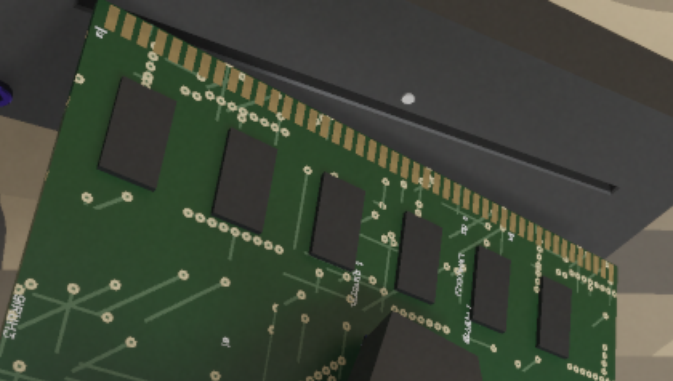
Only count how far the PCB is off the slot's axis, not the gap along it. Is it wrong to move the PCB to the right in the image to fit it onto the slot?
Yes

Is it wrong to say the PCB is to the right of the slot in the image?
No

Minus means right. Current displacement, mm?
-1.4 mm

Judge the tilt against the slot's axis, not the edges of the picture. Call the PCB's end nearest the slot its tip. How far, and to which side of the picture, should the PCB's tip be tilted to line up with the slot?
10.1° to the left

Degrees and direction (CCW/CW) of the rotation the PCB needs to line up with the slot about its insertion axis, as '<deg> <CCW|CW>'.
6.1 CCW

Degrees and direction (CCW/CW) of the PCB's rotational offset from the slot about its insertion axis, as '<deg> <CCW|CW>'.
6.1 CW

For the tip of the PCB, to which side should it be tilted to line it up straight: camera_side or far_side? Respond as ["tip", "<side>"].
["tip", "far_side"]

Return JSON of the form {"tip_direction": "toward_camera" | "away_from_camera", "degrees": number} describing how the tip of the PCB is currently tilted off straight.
{"tip_direction": "toward_camera", "degrees": 3.9}

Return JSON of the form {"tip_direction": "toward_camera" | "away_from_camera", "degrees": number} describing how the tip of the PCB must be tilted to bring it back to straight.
{"tip_direction": "away_from_camera", "degrees": 3.9}

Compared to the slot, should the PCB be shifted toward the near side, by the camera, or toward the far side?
Toward the far side, 1.6 mm.

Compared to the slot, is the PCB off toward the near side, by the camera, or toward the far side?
Toward the near side, 1.6 mm.

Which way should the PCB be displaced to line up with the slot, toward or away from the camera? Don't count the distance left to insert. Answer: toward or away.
away
